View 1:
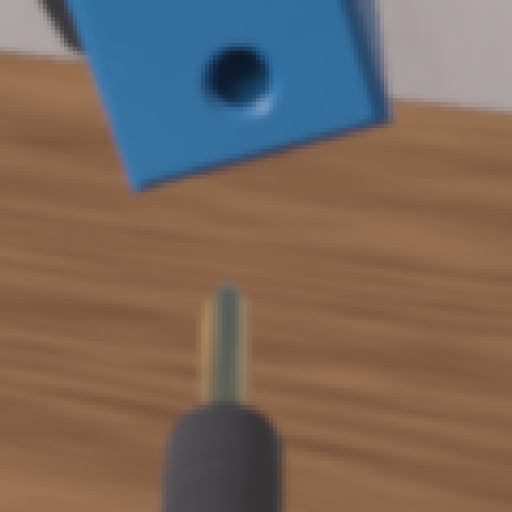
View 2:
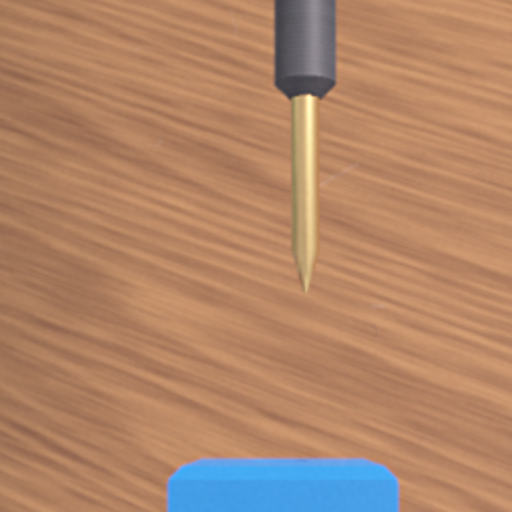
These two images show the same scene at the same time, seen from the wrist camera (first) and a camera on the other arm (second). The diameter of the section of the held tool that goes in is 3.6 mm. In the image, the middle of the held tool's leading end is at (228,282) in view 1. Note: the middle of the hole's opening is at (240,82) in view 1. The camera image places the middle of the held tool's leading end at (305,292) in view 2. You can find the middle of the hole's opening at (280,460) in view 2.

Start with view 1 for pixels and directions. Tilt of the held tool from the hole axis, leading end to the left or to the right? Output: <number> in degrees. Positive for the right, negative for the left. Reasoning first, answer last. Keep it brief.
Leading end at (228,282)
30 mm back along its center line: (223,471)
If it were straight, that would be at (223,472)
The difference has a component of 0.2 px to the right
At about 14.8 px/mm, that's 0.2 / 14.8 = 0.0 mm
Its tail end leans asin(0.0 / 30) = 0° that way
=> 0

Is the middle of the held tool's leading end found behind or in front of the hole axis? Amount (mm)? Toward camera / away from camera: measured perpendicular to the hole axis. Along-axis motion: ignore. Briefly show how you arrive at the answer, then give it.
View 1: leading end at (228,282), hole at (240,82)
View 2: leading end at (305,292), hole at (280,460)
Let g be the gap along the axis, d the offset away from view 1's camera, and s the offset to the right in view 1
s ≈ -0.7 mm
In view 1 it looks 15.7 mm out along the axis: 0.36 g + 0.93 d = 15.7
In view 2 it looks 21.6 mm out along the axis: 1.0 g + 0.02 d + 0.01 s = 21.6
Solving: g = 21.4 mm, d = 8.6 mm
=> Behind, 8.6 mm
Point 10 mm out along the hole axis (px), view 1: (240,126)
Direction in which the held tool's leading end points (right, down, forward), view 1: [-0.01, -0.42, 0.91]
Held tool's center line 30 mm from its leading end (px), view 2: (305,65)
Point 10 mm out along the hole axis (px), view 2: (280,378)
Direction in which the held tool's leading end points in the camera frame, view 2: [0.00, 1.00, -0.07]
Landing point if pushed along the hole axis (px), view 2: (305,458)
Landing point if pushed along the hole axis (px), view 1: (230,176)
